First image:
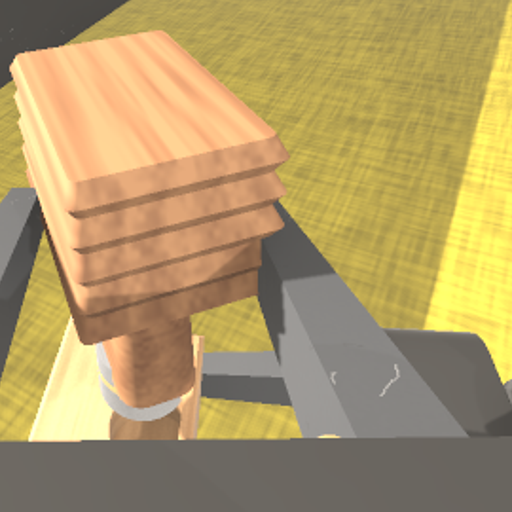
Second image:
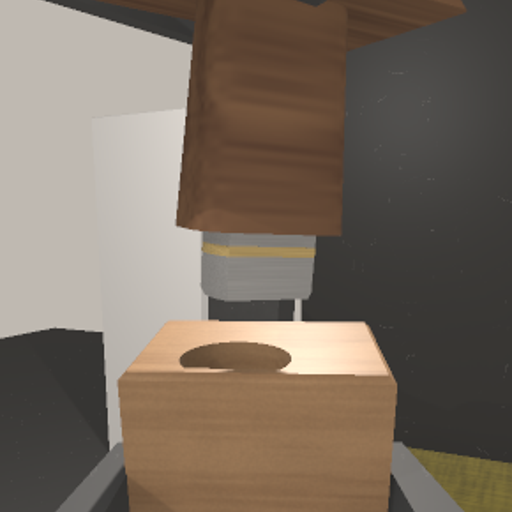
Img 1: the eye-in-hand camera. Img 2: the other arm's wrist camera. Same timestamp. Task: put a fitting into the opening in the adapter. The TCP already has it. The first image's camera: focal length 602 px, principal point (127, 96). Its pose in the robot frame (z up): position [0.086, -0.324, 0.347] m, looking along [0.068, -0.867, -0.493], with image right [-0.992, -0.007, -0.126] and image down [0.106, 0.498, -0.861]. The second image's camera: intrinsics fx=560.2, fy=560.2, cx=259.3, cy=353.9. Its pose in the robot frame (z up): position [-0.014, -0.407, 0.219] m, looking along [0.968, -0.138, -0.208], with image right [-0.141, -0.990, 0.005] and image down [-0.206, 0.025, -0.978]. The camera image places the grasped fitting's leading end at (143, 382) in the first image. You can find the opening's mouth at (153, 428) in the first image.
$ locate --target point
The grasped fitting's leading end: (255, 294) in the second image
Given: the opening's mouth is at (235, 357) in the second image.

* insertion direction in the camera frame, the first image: [0.02, 0.86, 0.52]
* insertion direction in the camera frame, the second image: [0.00, 0.95, 0.31]

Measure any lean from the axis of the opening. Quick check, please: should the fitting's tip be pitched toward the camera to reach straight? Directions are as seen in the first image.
No

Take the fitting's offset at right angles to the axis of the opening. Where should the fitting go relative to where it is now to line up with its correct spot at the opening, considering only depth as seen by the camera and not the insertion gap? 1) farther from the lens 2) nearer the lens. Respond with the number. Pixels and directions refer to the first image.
2

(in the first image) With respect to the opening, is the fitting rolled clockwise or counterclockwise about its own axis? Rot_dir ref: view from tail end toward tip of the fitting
counterclockwise

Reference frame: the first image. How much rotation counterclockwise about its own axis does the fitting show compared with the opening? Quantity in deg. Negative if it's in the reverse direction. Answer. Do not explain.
30.0
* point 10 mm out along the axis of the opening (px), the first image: (153, 405)

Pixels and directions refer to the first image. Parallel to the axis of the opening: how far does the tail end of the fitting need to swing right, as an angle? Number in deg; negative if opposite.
1.8

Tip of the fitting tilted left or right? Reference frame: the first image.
Right
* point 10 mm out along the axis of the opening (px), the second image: (234, 311)
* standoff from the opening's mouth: 0.0128 m

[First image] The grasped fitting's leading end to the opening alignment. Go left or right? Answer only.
right

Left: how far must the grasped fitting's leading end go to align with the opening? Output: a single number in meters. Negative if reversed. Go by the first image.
-0.0024
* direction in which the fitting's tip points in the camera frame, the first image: [0.05, 0.89, 0.46]
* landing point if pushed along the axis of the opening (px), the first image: (144, 411)
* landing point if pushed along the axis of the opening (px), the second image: (256, 353)
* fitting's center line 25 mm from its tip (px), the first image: (139, 311)
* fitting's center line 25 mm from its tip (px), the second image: (263, 166)
